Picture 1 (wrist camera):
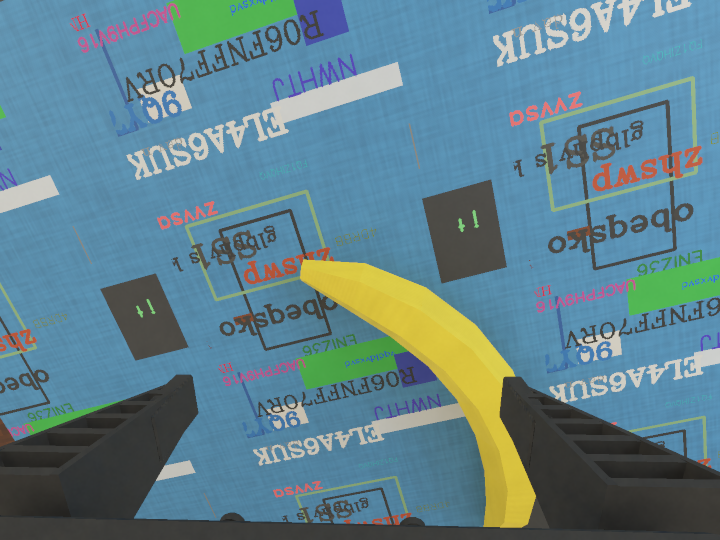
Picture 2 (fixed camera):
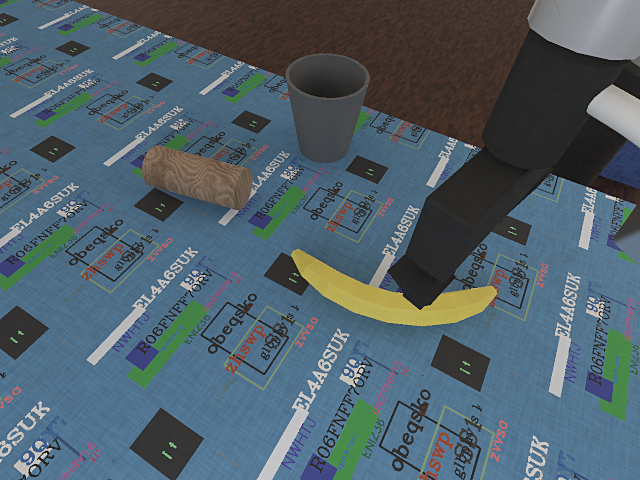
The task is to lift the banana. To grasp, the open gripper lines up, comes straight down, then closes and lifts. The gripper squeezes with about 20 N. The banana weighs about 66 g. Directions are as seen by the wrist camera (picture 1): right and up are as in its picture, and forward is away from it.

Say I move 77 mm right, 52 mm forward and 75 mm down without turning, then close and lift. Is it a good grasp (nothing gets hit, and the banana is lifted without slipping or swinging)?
Yes

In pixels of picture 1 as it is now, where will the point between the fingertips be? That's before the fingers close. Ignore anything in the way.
[501, 504]

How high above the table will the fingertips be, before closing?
7 mm

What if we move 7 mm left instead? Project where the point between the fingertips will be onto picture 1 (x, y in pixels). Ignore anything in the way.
[324, 395]

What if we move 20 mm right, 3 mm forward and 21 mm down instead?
[400, 449]

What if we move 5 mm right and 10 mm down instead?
[358, 424]
